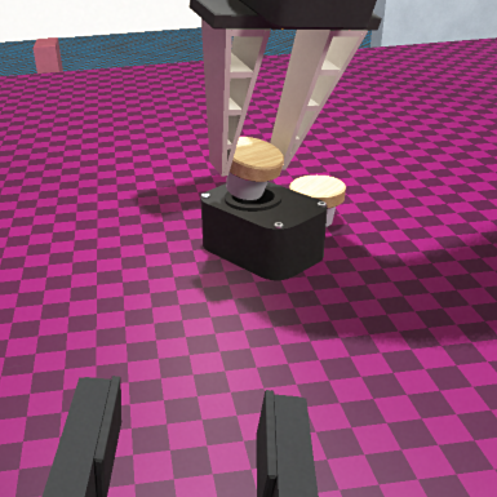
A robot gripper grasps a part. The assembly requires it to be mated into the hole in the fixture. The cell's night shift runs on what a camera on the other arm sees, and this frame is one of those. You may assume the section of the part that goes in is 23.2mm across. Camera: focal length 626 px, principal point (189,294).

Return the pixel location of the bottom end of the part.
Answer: (244,189)

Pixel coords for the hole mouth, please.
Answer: (253,195)

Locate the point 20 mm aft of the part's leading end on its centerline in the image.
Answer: (252,157)

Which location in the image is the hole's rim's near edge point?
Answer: (253,204)

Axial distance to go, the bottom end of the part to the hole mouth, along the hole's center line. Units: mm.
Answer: 2.9 mm

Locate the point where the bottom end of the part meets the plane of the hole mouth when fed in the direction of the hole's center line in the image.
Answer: (244,194)

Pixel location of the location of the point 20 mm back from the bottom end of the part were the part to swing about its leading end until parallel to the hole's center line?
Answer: (244,154)

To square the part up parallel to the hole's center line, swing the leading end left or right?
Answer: right

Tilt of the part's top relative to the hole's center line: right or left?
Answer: right

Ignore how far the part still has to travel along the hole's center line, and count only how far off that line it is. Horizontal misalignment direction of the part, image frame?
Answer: left

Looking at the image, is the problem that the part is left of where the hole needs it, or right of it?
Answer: It's left of it.

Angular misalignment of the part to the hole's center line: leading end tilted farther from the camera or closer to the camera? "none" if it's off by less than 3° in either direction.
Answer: farther

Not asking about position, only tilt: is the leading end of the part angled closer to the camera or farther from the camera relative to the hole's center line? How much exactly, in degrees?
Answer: farther, 8°

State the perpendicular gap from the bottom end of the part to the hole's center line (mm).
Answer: 5.3 mm

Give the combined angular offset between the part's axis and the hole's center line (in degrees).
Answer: 15°
